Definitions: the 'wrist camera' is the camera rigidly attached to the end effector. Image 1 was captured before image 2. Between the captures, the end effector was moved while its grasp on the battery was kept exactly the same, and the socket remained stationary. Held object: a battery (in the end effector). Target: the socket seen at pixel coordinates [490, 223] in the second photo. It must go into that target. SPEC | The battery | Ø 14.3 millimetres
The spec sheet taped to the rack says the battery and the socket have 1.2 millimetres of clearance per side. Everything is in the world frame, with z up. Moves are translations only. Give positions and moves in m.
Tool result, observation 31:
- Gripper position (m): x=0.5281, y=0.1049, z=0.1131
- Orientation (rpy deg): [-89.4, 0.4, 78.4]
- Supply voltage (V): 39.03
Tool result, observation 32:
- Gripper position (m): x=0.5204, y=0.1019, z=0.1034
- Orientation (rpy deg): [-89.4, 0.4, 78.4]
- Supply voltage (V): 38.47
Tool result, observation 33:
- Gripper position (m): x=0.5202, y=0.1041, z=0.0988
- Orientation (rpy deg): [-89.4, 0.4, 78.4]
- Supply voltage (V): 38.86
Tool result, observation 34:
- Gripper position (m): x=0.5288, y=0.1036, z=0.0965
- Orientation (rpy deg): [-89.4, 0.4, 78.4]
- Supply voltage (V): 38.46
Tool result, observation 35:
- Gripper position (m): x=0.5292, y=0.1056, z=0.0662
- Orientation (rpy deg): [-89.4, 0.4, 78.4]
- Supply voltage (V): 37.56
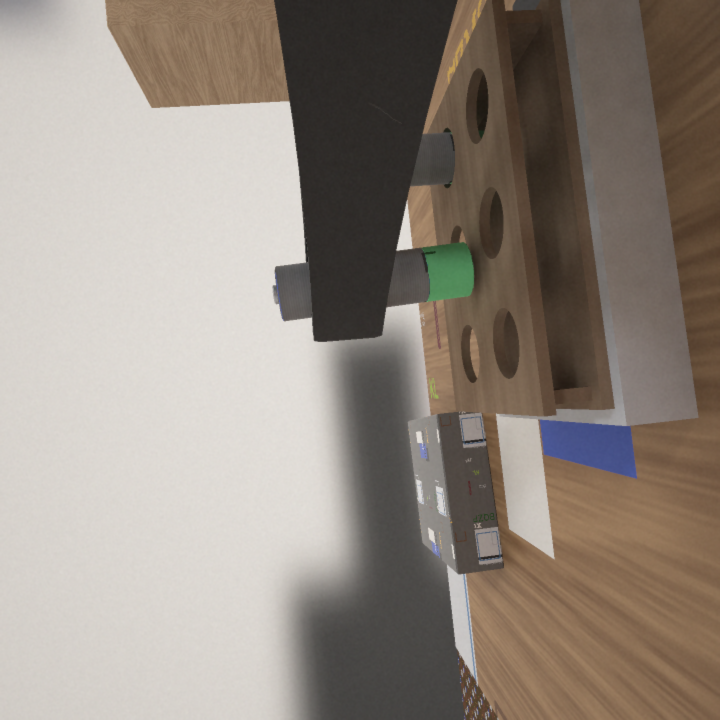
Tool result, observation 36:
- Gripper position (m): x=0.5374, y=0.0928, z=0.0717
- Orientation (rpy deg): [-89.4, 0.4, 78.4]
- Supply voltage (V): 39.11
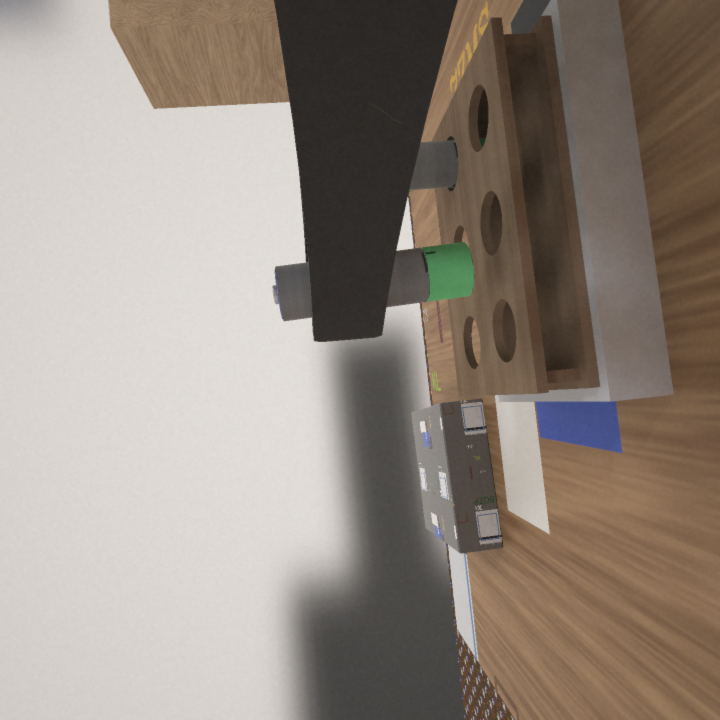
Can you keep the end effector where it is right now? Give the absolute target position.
x=0.5374, y=0.0928, z=0.0717
